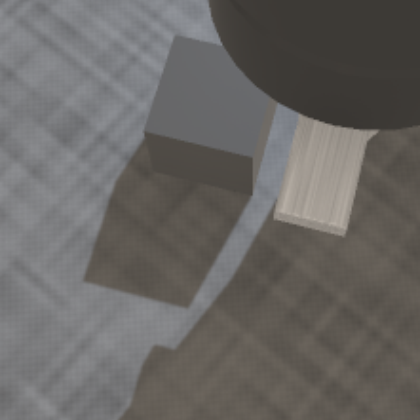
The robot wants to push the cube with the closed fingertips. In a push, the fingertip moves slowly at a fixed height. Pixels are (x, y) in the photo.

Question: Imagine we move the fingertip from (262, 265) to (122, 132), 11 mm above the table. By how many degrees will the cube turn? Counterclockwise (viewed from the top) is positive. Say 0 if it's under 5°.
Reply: -26
